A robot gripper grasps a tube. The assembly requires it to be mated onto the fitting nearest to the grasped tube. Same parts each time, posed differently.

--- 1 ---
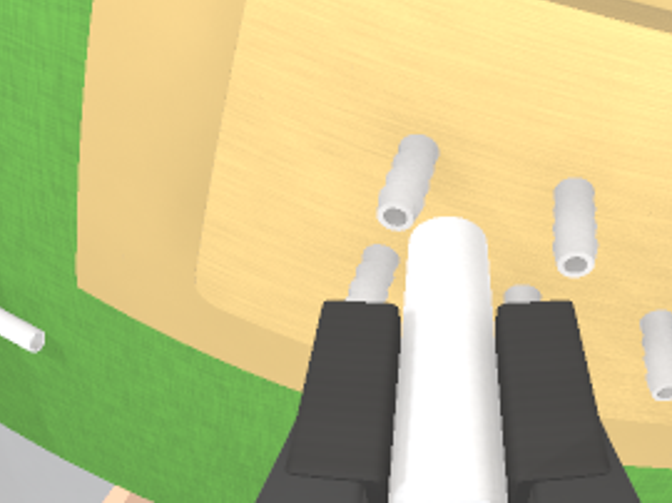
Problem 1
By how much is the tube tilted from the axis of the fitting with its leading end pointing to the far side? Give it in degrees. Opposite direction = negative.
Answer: 2
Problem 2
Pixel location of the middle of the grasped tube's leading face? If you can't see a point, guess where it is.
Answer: (448, 243)

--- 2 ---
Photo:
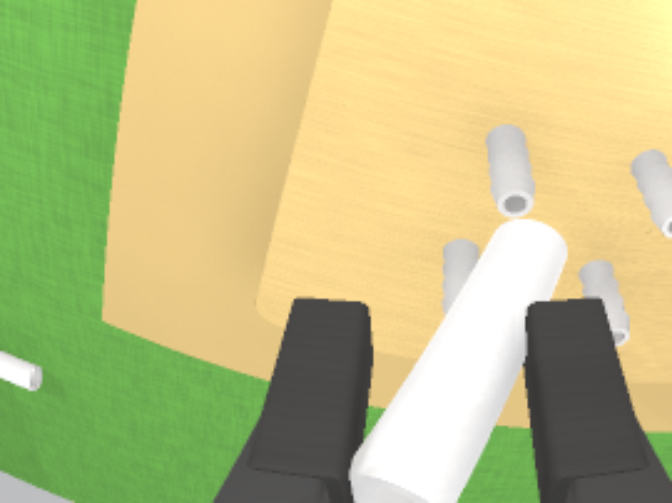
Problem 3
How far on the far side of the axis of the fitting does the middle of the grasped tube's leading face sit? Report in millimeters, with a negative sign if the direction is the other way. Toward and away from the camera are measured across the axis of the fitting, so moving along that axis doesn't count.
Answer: 0.6
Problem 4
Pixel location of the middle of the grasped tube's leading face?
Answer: (529, 247)

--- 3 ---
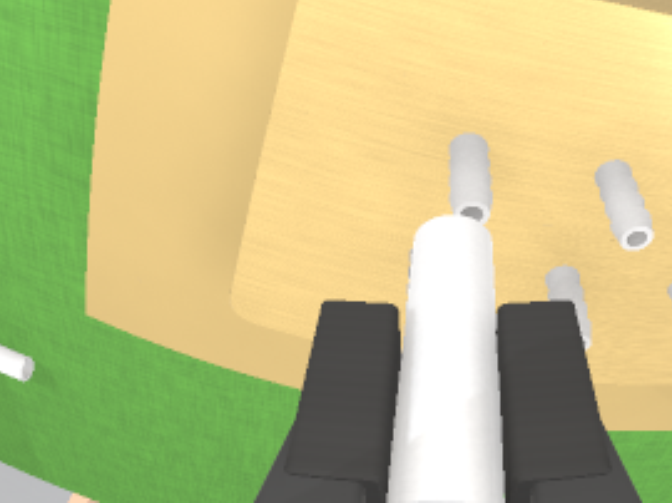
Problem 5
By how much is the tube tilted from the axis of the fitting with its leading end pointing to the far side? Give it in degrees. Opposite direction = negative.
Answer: 0
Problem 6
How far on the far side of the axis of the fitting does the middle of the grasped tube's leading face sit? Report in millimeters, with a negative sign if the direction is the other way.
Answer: -2.9
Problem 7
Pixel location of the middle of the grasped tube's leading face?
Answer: (453, 241)

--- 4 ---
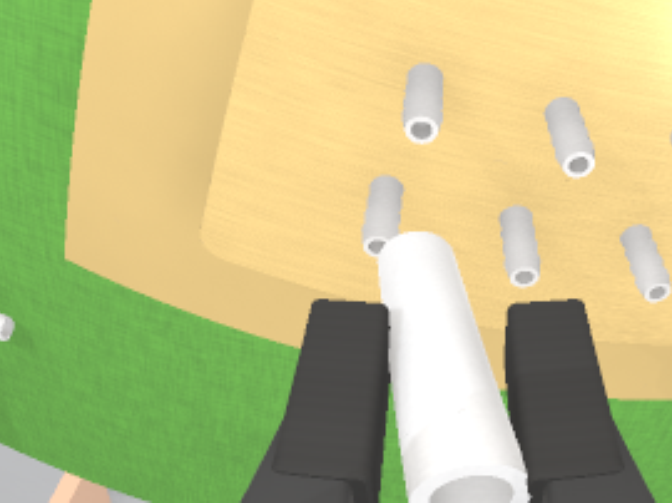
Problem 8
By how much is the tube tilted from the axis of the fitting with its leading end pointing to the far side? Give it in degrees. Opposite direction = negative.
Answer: 10
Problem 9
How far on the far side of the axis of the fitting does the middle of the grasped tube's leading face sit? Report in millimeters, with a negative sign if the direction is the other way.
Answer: 10.3
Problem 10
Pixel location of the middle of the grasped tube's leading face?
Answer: (416, 260)
